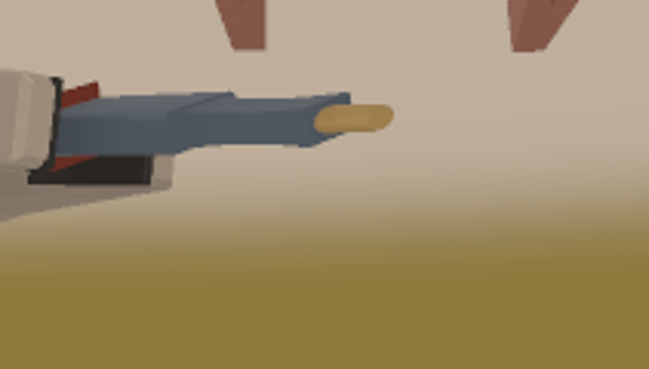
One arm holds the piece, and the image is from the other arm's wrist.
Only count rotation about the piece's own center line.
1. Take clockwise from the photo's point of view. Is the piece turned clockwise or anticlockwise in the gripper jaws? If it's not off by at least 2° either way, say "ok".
Anticlockwise
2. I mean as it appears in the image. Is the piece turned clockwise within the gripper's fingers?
No
